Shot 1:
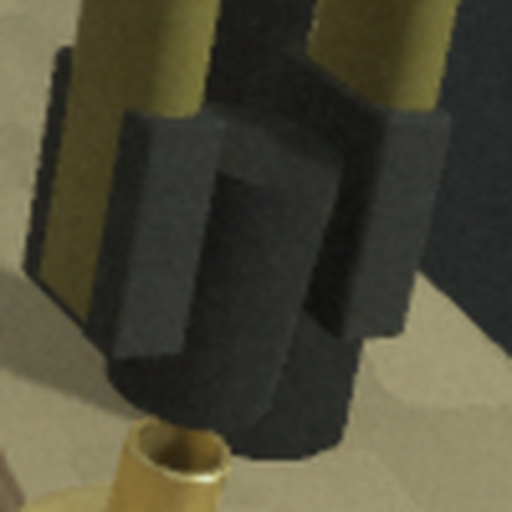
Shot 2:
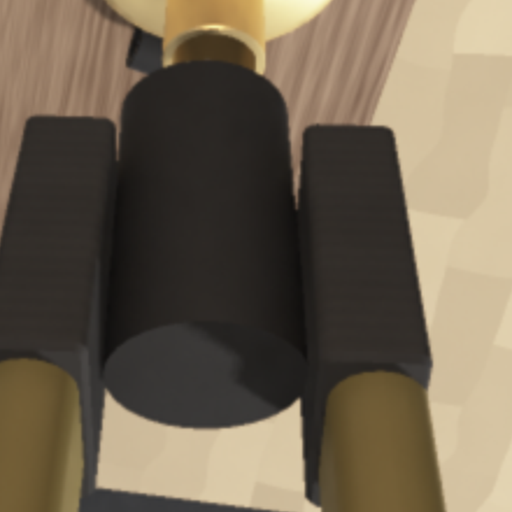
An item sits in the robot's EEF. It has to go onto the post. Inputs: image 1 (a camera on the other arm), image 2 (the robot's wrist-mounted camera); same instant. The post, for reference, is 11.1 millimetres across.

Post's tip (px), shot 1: [179, 446]
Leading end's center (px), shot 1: [186, 385]
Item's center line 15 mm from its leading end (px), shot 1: [225, 255]
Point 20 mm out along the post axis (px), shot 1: [226, 278]
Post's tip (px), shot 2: [213, 63]
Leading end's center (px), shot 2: [204, 115]
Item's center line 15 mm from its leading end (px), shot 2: [205, 247]
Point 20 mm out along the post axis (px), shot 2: [210, 228]
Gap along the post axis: 7.3 mm
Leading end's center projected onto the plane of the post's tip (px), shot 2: [205, 60]
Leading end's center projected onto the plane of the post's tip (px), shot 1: [169, 445]
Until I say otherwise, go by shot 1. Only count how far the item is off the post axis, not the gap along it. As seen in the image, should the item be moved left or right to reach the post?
Right
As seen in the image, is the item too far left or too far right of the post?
Too far left
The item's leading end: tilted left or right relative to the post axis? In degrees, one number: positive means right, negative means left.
-1
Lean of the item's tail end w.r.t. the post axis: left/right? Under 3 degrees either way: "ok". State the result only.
ok
